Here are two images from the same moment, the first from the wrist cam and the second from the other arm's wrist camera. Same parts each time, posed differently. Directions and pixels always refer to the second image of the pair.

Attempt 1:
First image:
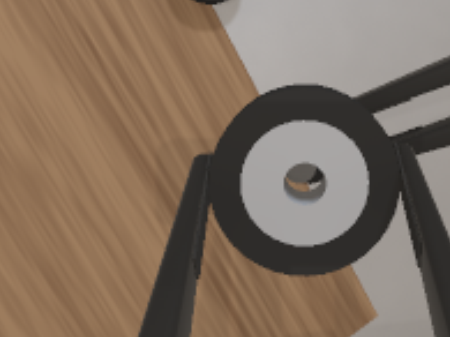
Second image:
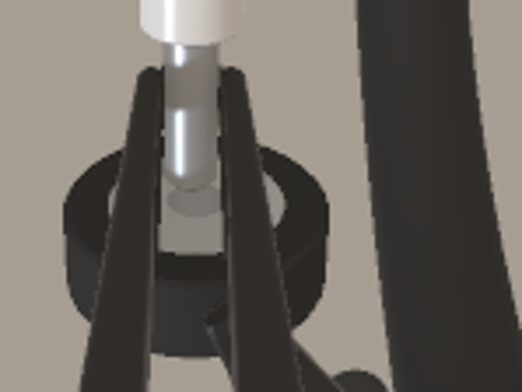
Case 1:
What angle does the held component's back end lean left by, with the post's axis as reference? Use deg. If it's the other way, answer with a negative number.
0

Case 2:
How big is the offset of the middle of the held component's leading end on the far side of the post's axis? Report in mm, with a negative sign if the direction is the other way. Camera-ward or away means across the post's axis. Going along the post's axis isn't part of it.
-1.0

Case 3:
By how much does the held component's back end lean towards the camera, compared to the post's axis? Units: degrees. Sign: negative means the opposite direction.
0

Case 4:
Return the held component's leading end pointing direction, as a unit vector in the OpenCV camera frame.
[0.01, -0.92, -0.39]

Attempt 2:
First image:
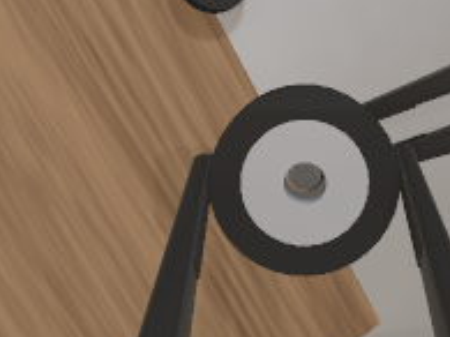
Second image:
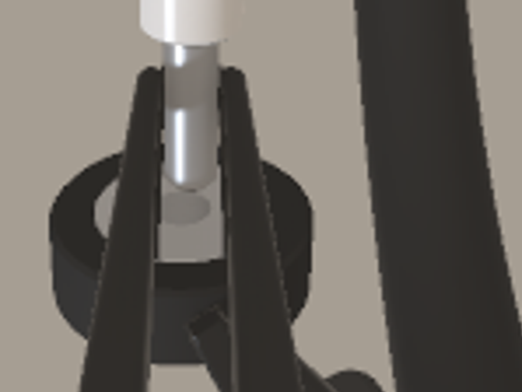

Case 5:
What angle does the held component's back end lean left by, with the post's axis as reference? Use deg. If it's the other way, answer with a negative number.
0

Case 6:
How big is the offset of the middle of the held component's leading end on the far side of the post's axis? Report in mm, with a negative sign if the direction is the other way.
-0.5

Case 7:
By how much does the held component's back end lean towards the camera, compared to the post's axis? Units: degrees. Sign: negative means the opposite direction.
0

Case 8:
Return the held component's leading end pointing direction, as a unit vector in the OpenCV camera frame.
[0.01, -0.92, -0.39]
